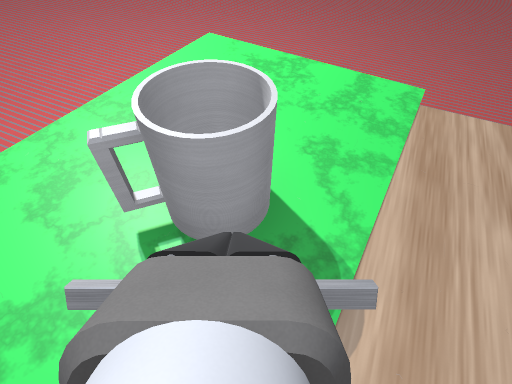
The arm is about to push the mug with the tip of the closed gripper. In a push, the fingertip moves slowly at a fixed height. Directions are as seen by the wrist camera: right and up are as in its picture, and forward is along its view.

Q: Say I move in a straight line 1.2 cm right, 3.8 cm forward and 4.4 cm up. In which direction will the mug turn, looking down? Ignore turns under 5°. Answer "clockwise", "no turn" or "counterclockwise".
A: counterclockwise
